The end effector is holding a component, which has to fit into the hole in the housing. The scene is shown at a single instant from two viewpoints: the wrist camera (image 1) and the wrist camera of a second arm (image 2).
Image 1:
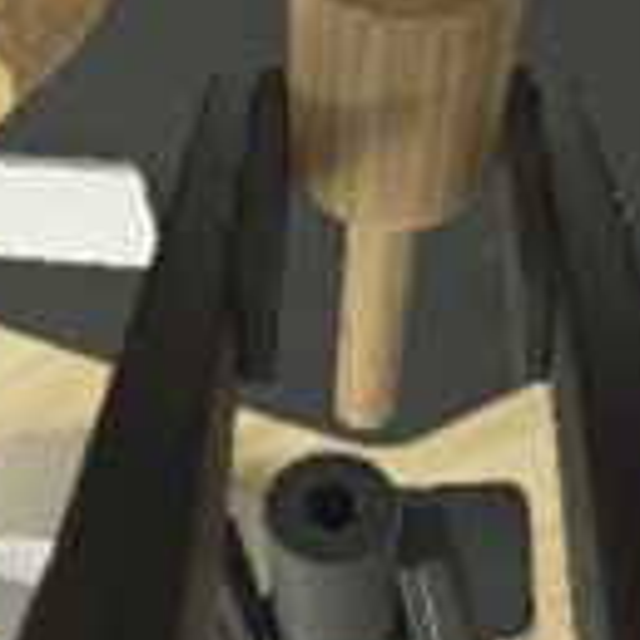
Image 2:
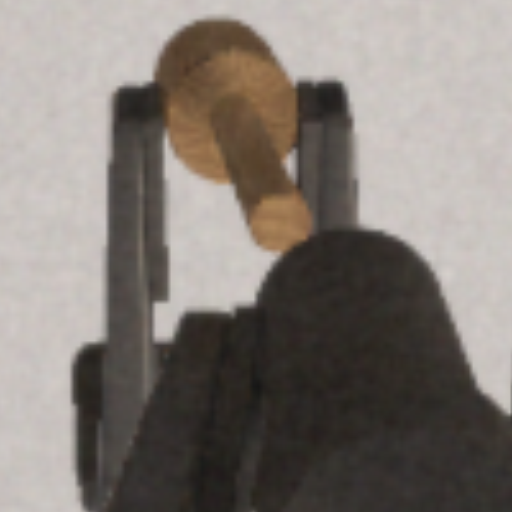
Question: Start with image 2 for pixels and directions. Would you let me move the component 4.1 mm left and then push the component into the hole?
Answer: No. That move goes the wrong way. Swing the component's rear end 4° right and 5° closer to the camera, pivoting on its tip. Shift the component 4.1 mm right. Then guide it straight in.
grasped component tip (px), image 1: (365, 405)
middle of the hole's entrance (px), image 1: (331, 505)
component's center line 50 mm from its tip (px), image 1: (395, 101)
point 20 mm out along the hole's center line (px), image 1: (325, 410)
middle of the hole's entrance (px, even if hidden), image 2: (348, 314)
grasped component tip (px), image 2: (279, 223)
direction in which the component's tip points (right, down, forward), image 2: [0.18, 0.21, -0.96]
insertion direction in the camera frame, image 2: [0.12, 0.30, -0.95]
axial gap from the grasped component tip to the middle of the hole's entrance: 22.7 mm
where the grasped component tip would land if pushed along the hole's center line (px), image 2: (298, 328)
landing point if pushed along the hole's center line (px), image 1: (367, 513)
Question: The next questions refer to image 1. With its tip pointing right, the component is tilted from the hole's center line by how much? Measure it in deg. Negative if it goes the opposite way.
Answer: -3
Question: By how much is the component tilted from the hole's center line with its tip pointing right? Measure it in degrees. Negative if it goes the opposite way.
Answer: -3
